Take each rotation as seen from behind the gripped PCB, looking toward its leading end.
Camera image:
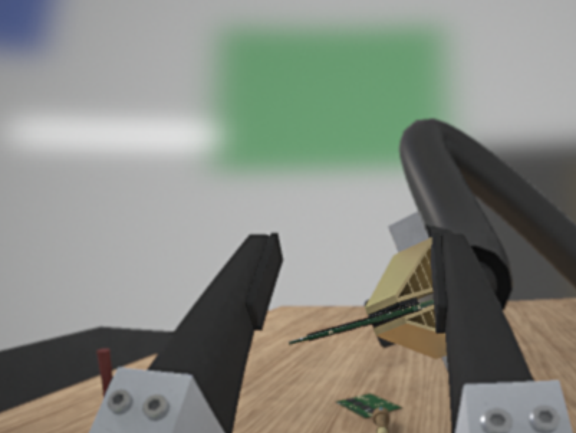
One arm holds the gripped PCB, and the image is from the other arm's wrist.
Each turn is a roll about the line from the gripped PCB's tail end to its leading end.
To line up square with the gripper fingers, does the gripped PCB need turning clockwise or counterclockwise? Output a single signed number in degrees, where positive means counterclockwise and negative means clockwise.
-6
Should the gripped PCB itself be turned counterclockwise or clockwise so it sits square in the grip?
Clockwise
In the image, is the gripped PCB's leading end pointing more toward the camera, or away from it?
Toward
